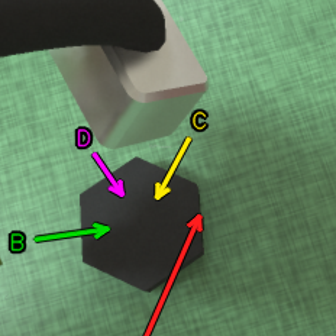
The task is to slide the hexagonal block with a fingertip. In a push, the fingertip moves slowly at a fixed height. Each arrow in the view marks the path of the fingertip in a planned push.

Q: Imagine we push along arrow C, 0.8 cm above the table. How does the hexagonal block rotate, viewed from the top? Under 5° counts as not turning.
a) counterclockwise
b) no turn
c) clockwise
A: b
